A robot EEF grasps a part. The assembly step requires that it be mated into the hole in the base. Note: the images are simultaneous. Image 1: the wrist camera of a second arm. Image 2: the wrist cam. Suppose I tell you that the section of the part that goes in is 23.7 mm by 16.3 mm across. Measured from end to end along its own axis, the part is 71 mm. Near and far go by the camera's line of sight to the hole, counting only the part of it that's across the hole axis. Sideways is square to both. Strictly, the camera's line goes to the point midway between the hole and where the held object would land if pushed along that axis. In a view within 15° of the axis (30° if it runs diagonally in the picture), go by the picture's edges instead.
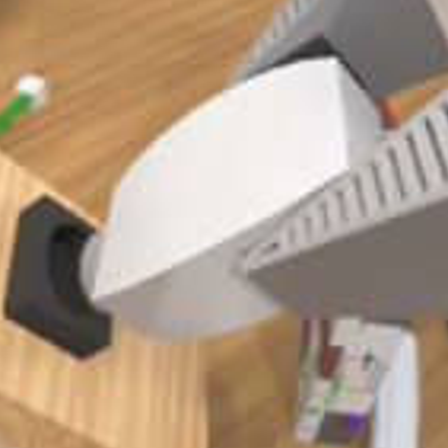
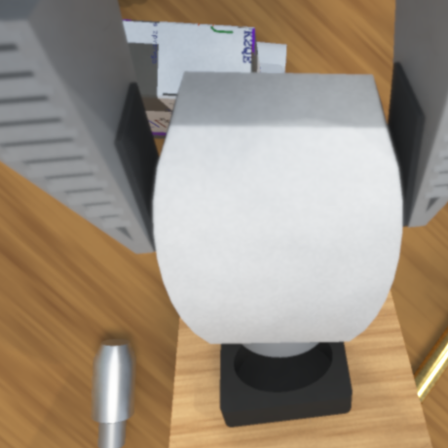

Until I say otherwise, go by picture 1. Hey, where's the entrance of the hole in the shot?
(76, 268)
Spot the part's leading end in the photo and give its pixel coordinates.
(105, 273)
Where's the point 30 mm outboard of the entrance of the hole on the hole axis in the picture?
(170, 208)
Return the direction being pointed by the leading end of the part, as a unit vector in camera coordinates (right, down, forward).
[-0.71, 0.32, 0.63]
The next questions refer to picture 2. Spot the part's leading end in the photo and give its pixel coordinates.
(280, 331)
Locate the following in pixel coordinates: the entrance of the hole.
(283, 358)
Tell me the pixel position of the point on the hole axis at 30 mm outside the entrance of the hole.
(274, 290)
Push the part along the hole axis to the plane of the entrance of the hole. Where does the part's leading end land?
(281, 338)
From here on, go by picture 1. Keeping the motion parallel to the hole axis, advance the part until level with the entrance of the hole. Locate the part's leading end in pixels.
(94, 280)
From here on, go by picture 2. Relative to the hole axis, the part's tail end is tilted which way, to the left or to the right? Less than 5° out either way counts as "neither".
neither
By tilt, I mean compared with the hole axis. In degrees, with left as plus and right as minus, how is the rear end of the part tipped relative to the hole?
-4°
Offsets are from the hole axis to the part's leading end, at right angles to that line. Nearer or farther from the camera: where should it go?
nearer
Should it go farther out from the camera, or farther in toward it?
Farther in toward the camera, 6.0 mm.
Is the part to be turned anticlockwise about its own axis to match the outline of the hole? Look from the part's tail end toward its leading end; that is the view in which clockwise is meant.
yes
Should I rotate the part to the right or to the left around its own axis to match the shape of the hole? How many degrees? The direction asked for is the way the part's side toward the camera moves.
right, 4°
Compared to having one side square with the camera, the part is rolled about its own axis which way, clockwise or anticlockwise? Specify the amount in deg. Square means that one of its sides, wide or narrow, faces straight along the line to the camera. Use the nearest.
0°
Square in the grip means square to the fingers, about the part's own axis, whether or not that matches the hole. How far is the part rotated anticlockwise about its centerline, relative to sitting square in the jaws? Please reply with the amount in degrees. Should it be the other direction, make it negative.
-4
